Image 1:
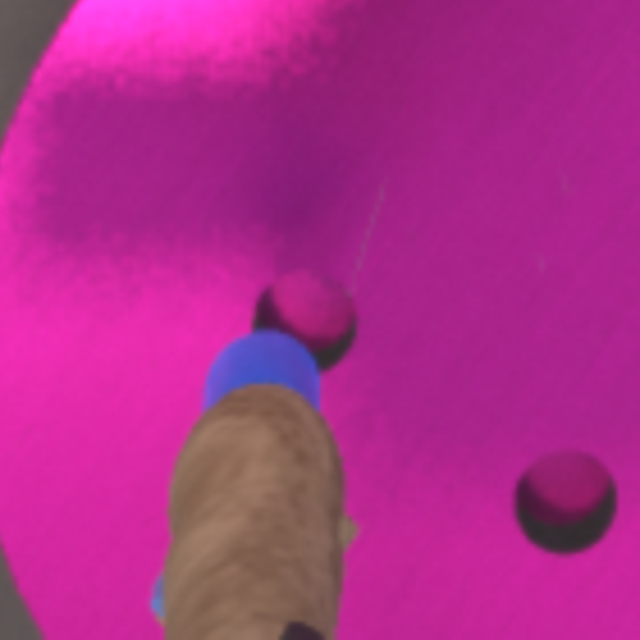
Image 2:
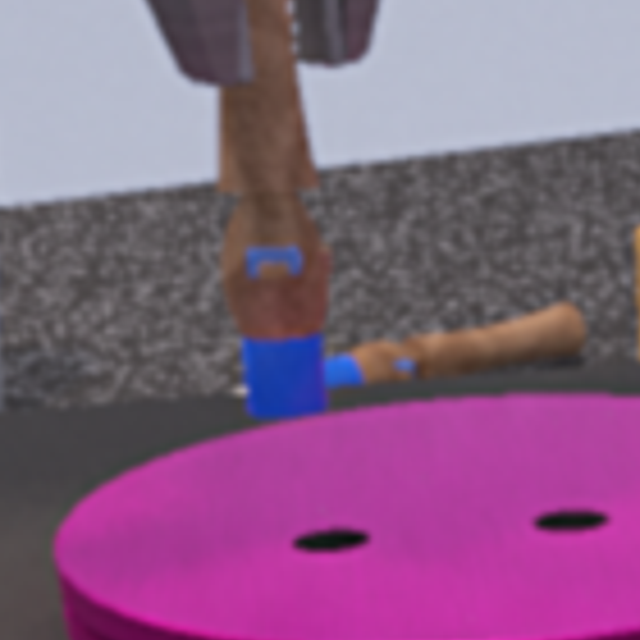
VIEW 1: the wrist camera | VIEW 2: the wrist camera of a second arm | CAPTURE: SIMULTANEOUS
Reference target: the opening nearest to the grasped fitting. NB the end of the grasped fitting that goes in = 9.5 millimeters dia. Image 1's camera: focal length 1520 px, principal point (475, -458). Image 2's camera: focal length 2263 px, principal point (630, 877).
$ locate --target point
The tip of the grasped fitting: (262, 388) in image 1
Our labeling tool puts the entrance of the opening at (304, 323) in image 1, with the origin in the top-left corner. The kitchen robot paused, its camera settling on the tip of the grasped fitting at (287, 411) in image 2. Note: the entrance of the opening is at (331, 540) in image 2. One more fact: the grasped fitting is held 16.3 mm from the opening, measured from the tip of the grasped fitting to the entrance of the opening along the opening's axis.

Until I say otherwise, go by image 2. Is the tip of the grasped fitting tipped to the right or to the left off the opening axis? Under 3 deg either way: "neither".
neither

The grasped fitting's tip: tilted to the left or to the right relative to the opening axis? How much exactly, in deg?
Left, 1 deg

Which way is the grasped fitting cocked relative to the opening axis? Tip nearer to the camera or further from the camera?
Nearer

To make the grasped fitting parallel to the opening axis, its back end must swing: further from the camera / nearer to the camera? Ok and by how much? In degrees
Nearer, 5 deg

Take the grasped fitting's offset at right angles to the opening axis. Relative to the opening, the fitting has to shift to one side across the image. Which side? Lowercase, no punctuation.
right

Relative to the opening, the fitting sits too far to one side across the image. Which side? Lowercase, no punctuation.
left

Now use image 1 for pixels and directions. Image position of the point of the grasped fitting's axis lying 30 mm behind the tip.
(252, 614)

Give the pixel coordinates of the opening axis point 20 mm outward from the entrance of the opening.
(289, 447)

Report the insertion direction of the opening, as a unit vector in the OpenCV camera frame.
[-0.05, 0.01, 1.00]

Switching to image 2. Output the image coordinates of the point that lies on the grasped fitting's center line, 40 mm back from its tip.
(257, 61)

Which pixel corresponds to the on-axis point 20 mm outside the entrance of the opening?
(314, 381)

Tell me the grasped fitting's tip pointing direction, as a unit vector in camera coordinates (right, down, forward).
[0.03, 0.93, 0.36]

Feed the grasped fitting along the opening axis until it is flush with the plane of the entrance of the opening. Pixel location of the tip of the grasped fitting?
(302, 541)

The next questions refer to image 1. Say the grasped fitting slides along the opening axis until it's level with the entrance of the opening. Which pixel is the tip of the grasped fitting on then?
(278, 293)

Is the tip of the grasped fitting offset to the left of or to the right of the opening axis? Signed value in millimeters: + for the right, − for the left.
-3

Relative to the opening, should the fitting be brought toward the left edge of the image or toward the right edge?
It should be brought toward the right edge.

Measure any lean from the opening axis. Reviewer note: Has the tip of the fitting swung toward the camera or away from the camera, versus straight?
The tip has swung 4° away from the camera.

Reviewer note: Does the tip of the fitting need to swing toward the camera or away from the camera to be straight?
The tip needs to swing 4° toward the camera.

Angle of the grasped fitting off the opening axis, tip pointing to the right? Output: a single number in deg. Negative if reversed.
-3

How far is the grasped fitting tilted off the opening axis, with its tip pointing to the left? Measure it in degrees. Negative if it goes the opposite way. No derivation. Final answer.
3
